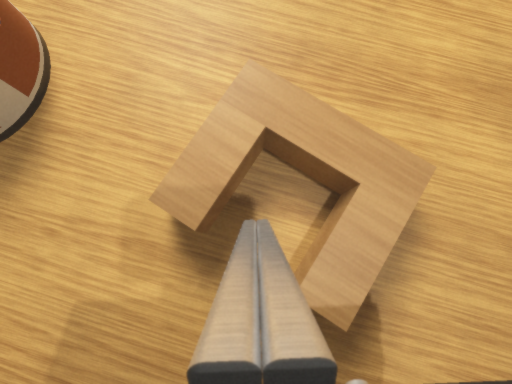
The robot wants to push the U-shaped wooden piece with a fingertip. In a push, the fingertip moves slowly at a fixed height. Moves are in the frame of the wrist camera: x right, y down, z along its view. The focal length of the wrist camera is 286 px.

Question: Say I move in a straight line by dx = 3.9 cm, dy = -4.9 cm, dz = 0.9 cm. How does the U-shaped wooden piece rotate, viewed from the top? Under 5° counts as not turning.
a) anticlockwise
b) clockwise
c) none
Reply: c

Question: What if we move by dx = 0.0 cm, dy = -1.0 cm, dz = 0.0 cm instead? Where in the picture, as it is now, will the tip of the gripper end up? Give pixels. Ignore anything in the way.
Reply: [256, 211]

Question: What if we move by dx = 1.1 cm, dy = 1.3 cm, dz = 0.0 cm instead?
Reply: [283, 266]

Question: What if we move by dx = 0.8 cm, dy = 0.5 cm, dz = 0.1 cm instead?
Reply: [275, 248]
